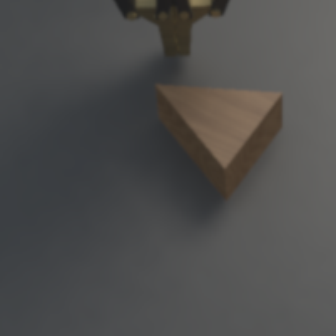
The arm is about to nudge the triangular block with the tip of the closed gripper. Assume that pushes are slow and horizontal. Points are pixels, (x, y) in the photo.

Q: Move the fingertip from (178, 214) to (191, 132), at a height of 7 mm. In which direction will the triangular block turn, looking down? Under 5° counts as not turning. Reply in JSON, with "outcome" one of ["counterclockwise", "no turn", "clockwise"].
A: {"outcome": "clockwise"}

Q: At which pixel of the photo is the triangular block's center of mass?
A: (221, 131)
